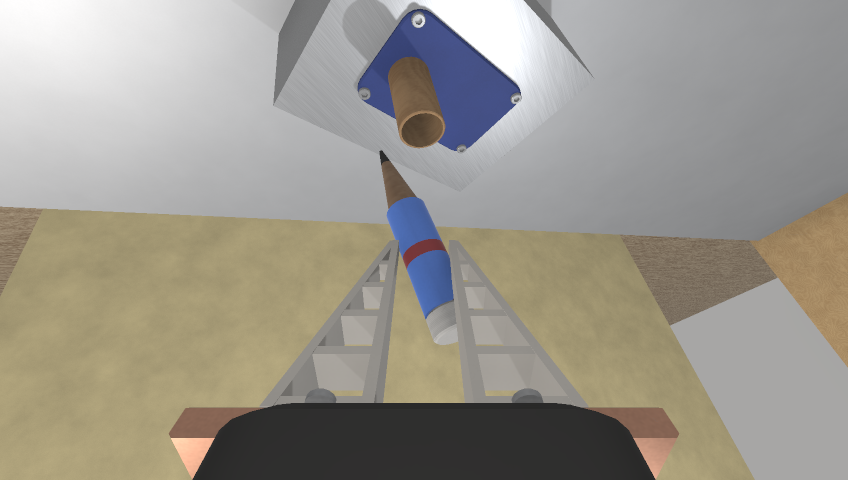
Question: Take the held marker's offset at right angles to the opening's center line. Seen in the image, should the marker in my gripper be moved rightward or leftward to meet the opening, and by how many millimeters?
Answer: Rightward, 21.3 mm

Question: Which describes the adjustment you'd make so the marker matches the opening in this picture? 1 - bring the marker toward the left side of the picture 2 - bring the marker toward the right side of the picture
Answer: 2

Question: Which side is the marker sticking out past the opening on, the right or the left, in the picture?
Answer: left

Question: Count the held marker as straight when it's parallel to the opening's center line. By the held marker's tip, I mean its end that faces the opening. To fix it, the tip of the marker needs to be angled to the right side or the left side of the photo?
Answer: It needs to be angled to the right side.

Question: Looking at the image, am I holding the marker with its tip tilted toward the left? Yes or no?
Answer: Yes
